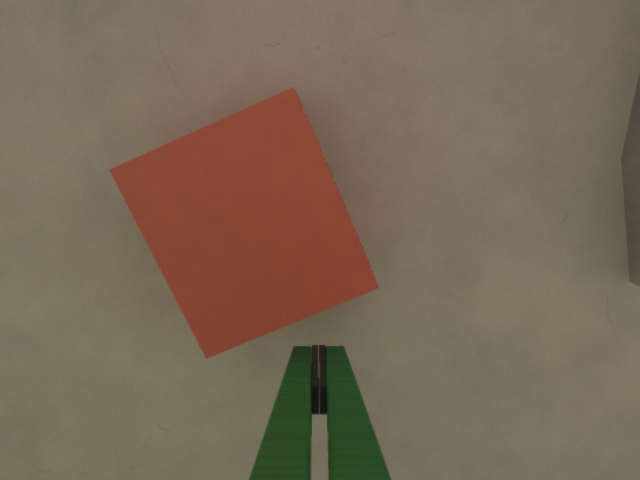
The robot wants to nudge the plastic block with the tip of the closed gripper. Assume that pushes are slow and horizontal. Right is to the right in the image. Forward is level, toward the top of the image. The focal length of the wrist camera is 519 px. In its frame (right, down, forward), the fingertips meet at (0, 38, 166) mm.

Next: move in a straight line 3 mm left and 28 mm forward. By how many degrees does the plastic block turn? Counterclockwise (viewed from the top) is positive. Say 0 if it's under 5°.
6
